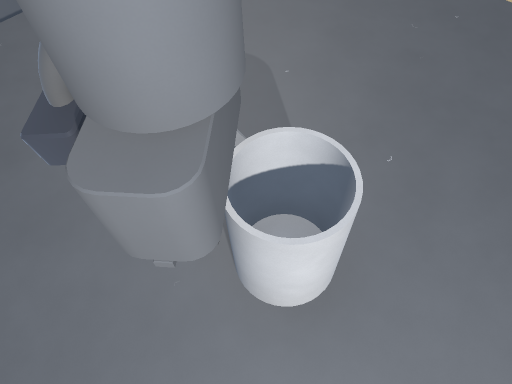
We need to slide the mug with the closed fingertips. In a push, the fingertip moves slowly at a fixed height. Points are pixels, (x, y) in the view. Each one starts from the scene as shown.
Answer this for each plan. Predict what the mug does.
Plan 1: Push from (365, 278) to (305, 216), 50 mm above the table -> It slides, and turns counterclockwise by about 25° (seen from above).
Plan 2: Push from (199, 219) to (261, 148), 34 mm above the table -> It slides, and turns clockwise by about 35° (seen from above).
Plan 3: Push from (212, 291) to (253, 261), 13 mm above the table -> It slides along with almost no turn.
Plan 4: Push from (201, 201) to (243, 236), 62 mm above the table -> It slides, and turns counterclockwise by about 25° (seen from above).
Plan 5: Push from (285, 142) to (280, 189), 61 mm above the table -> It slides along with almost no turn.
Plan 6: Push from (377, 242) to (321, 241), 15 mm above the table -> It slides along with almost no turn.
